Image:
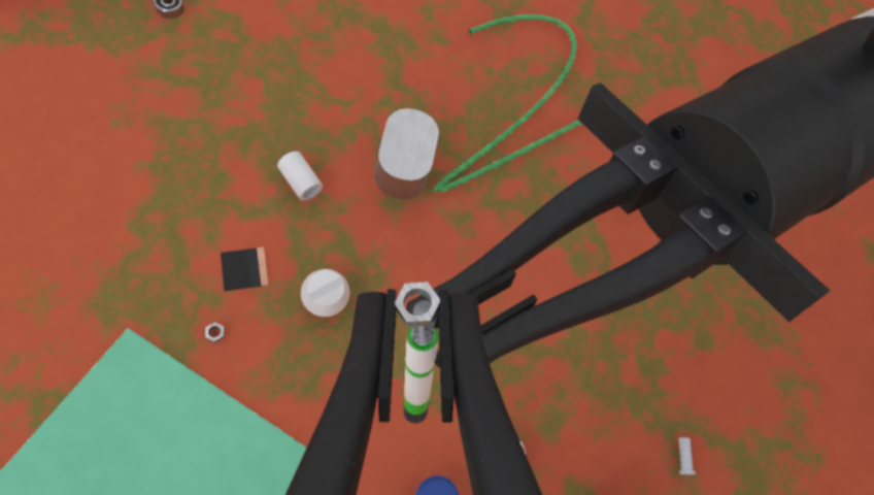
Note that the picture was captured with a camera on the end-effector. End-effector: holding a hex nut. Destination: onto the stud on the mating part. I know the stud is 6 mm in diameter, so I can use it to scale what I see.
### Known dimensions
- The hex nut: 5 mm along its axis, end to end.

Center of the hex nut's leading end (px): (417, 307)
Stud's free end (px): (424, 310)
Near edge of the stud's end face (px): (424, 321)
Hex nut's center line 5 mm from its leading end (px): (417, 301)
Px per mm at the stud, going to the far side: 3.6
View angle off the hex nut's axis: 16°
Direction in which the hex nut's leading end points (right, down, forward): [-0.03, 0.37, 0.93]

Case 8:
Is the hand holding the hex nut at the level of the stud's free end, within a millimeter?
Yes
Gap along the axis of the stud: 1 mm
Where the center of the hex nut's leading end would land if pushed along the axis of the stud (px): (417, 309)

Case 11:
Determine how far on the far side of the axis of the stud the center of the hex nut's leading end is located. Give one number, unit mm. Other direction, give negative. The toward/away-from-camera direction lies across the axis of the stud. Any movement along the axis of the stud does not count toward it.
0

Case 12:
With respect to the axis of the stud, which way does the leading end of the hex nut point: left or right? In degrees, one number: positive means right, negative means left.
1

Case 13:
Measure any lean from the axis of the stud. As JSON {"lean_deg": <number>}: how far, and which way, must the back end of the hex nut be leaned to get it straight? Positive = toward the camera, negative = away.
{"lean_deg": -10}

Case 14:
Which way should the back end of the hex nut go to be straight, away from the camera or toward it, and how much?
Away from the camera, 10 degrees.
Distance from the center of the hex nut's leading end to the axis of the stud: 2 mm
